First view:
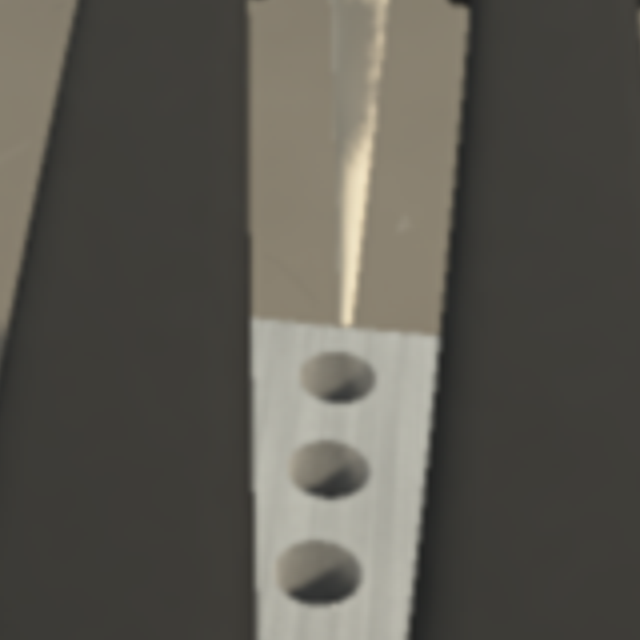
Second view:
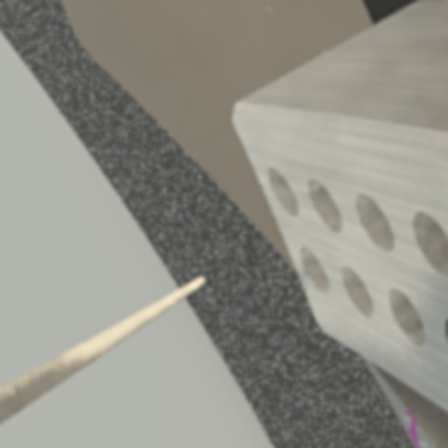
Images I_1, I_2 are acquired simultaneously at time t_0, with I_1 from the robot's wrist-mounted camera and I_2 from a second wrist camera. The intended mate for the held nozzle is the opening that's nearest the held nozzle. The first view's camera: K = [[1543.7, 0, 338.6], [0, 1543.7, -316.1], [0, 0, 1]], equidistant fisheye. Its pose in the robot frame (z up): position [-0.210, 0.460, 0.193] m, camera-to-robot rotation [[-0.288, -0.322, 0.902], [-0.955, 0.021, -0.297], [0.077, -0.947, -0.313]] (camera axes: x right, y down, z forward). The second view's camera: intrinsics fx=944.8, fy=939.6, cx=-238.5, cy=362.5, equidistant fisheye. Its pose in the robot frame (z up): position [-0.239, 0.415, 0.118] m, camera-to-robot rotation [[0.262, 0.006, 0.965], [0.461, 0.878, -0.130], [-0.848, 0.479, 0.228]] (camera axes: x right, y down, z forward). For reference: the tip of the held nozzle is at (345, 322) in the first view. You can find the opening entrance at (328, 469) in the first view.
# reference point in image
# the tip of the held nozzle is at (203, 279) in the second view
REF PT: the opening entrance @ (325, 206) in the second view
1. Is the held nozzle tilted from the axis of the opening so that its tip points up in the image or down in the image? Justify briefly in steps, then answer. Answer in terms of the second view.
Tip at (203, 279)
30 mm back along its center line: (35, 384)
If it were straight, that would be at (30, 376)
The difference has a component of 9.2 px down in the image
At about 6.72 px/mm, that's 9.2 / 6.72 = 1.4 mm
Its rear end leans asin(1.4 / 30) = 3° that way, so its tip points up in the image
Final answer: up

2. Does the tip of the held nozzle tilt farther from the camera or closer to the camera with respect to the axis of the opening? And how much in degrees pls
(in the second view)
closer, 1°
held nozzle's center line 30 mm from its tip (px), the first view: (355, 78)
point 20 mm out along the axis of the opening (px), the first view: (342, 341)
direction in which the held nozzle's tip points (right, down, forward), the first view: [-0.03, 0.95, 0.31]
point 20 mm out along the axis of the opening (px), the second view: (220, 267)
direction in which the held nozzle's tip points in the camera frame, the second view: [0.82, -0.52, -0.24]
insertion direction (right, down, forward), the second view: [0.85, -0.48, -0.23]
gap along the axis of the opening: 23.5 mm
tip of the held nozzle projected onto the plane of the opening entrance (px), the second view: (327, 206)
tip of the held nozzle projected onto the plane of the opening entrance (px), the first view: (328, 474)

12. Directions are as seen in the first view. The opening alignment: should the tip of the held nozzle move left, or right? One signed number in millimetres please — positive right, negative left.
-0.1
